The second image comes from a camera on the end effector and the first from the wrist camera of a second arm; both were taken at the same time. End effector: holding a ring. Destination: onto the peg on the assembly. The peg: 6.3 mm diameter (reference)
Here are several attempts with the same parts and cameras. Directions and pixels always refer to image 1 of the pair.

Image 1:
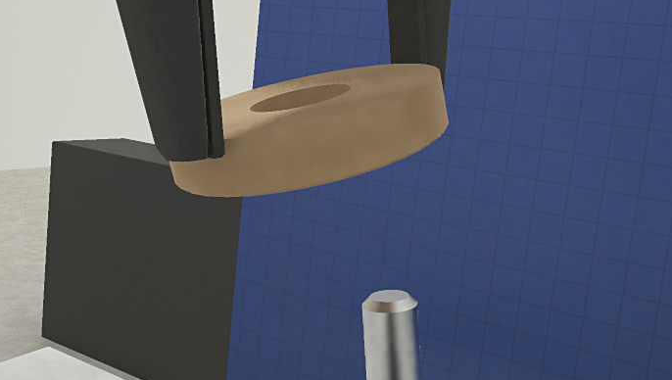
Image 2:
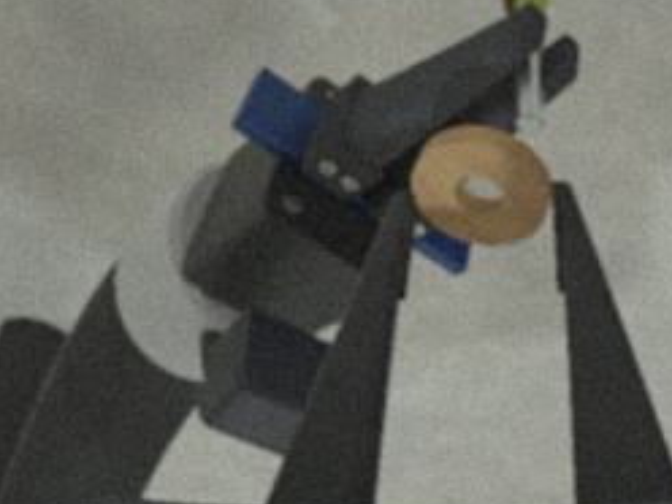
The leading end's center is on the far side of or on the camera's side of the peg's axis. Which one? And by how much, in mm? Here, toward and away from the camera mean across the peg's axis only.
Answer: 6.5 mm to the camera's side

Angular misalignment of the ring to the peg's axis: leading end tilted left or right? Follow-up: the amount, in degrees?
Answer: 8.0° right

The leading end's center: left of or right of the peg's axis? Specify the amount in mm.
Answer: 7.3 mm left

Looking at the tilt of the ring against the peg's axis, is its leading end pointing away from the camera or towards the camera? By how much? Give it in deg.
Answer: 9.0° away

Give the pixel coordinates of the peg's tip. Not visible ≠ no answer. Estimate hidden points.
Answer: x=389, y=295

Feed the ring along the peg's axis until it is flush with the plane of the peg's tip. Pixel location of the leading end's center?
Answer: x=323, y=318

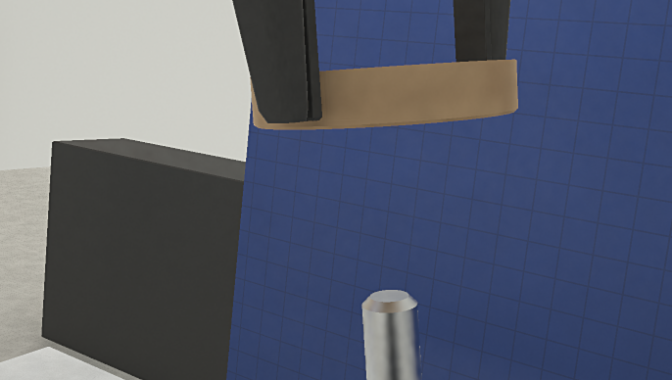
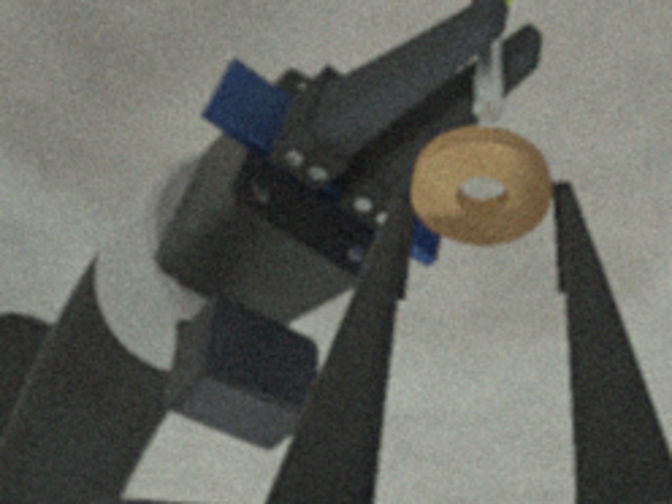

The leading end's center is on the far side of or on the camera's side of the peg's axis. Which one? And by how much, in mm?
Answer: 1.9 mm to the camera's side

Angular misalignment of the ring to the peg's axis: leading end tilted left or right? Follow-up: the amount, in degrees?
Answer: 0.0°

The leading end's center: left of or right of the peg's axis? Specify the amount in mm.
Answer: 0.6 mm right

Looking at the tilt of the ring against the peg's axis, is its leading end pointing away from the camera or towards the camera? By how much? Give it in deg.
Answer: 0.0°

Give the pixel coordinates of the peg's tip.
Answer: x=389, y=295

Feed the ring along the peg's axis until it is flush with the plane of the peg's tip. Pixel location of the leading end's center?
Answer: x=394, y=300

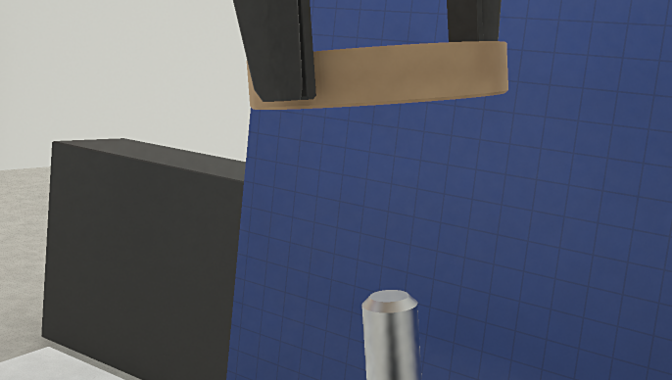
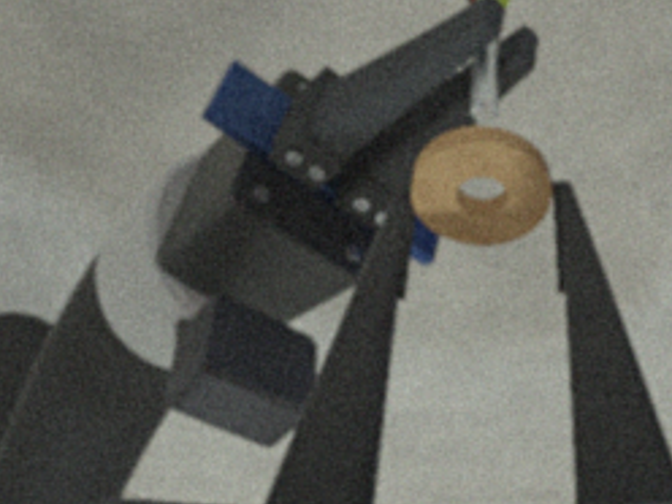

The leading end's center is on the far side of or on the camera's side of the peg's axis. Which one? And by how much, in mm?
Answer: 0.0 mm

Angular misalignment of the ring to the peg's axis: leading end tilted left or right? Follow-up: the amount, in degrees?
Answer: 0.0°

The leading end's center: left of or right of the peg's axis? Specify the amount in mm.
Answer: 0.0 mm

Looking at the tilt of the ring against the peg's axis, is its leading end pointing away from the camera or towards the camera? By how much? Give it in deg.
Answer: 0.0°

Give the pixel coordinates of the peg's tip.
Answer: x=389, y=295

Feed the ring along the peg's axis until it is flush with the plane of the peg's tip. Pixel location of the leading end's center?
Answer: x=389, y=295

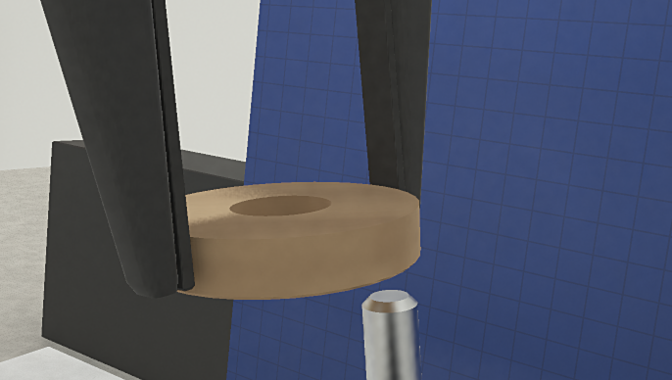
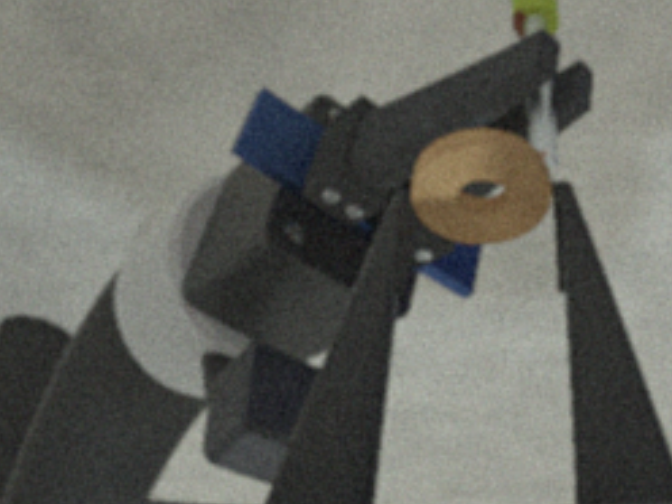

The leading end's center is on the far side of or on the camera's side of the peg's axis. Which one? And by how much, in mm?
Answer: 7.0 mm to the camera's side

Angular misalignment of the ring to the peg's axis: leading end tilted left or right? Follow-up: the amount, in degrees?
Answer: 1.4° left

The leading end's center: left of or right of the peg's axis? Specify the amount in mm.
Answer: 11.1 mm left

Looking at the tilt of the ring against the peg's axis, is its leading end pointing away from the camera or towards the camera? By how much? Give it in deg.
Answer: 1.3° away

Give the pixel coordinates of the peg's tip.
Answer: x=389, y=295

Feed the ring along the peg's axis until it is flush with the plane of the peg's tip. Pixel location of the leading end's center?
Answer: x=288, y=323
